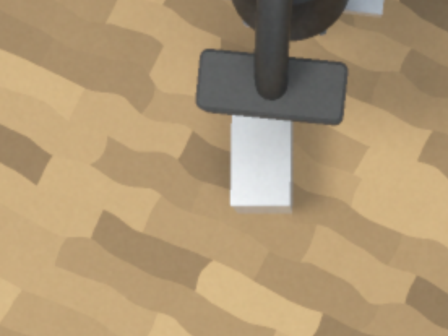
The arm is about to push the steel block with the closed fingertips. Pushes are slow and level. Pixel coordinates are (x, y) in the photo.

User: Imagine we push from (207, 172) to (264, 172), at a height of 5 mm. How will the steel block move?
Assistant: It slides, and turns counterclockwise by about 30° (seen from above).
